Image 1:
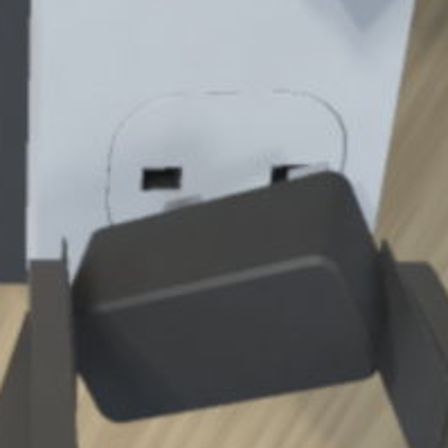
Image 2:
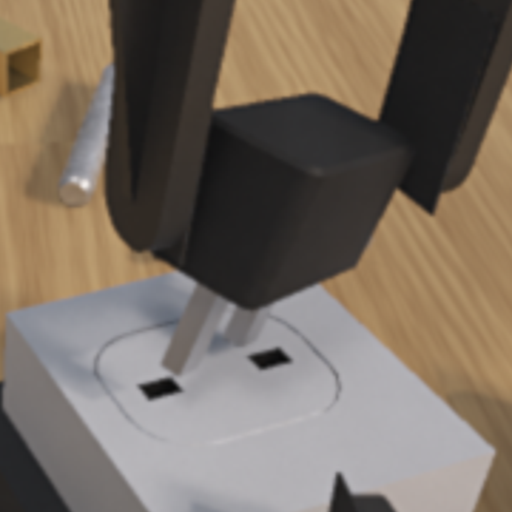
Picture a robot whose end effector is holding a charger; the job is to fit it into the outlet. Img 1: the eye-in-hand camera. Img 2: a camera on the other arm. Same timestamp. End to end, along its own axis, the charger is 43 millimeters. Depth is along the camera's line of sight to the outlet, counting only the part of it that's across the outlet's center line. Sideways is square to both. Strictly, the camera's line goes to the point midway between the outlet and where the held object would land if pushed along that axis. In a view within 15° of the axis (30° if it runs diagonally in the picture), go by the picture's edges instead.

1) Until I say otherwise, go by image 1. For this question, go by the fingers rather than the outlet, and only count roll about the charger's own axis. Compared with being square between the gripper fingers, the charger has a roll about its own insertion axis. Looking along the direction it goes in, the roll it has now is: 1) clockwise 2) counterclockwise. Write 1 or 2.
2

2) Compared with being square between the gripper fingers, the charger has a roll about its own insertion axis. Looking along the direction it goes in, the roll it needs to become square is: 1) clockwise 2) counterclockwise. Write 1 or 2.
1

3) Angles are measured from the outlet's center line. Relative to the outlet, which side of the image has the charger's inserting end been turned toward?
Right

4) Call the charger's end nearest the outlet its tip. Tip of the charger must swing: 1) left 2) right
1
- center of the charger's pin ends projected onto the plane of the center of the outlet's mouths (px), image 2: (204, 379)
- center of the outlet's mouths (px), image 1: (226, 177)

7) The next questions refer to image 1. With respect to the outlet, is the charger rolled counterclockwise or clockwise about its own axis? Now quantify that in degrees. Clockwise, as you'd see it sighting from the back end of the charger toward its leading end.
27° counterclockwise

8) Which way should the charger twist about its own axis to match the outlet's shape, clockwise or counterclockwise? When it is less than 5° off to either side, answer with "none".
clockwise
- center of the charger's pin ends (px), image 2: (209, 354)
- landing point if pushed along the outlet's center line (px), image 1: (241, 173)

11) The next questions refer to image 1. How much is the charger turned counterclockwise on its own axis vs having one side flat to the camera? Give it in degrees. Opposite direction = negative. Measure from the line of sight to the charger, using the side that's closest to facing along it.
32
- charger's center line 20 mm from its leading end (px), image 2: (257, 253)
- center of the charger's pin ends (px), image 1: (248, 190)
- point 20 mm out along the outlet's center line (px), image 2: (232, 280)
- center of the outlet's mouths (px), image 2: (215, 373)

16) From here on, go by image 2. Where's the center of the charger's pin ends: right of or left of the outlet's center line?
left
